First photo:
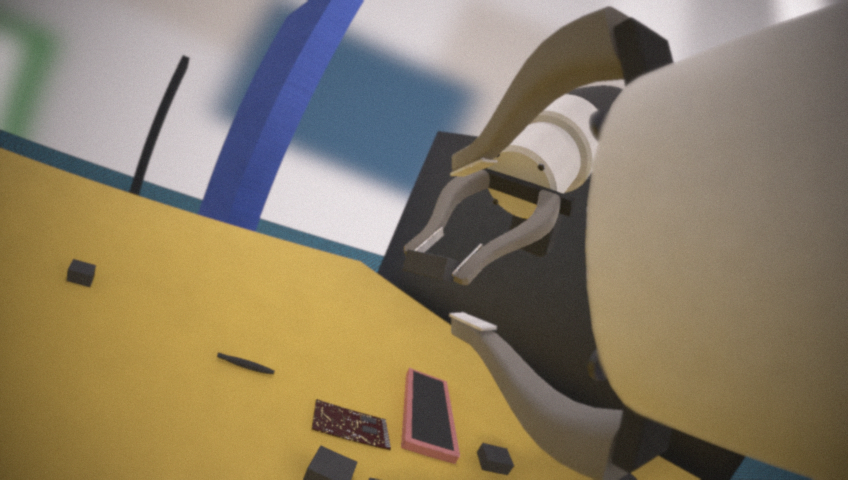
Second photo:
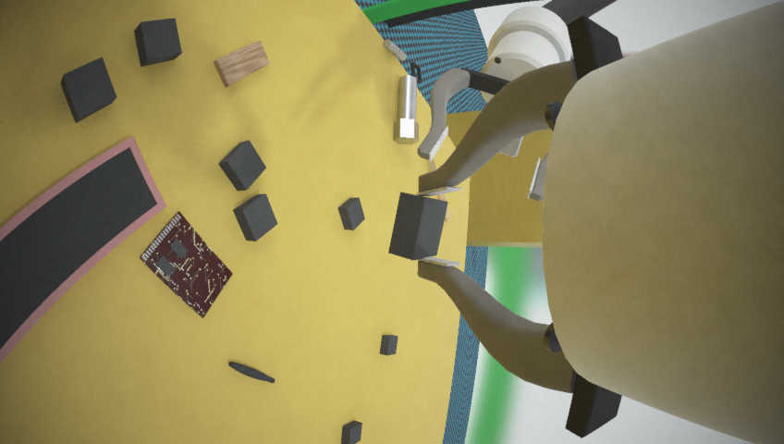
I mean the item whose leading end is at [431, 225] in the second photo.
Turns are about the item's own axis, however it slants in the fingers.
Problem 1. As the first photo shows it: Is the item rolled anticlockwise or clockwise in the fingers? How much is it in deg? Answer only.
12.5° anticlockwise
